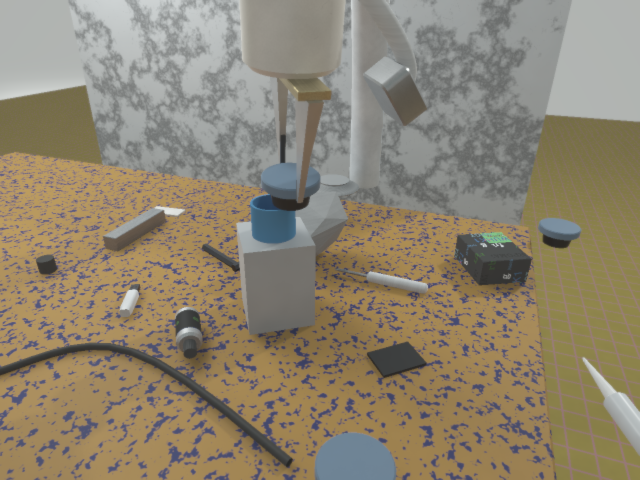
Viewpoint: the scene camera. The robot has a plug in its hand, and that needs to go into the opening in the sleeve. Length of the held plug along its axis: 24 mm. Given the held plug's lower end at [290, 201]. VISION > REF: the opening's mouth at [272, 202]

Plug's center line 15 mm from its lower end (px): [290, 184]
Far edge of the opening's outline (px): [272, 194]
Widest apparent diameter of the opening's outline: 41 px
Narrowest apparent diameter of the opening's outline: 15 px
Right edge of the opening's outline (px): [293, 201]
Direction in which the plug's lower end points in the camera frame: [-0.05, 0.82, 0.57]
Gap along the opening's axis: 0.005 m
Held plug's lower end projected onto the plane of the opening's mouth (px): [290, 207]
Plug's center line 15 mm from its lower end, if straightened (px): [290, 183]
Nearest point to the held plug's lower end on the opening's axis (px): [272, 195]
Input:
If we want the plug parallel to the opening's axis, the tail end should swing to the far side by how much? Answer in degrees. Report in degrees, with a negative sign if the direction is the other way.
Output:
8
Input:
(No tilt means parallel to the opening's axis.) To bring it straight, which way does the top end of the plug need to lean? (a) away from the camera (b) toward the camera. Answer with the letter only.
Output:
a
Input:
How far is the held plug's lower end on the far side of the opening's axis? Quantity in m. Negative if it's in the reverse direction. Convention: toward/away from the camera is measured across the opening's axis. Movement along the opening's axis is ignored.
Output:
-0.013
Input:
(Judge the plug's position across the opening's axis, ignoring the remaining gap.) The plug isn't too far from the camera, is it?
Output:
No, it isn't.
